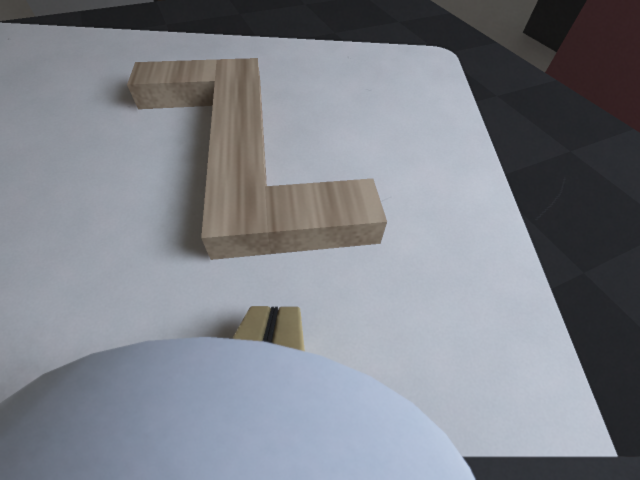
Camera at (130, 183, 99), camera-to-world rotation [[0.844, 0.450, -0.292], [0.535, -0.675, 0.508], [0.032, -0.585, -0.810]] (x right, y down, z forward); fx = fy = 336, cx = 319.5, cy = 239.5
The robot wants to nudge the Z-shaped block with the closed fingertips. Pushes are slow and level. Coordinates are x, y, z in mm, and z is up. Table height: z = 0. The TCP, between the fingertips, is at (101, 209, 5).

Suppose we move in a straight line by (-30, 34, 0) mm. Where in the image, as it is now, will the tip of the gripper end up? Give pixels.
(266, 208)

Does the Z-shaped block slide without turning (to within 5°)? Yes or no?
Yes

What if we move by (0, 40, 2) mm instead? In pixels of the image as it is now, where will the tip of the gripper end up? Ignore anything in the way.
(344, 229)
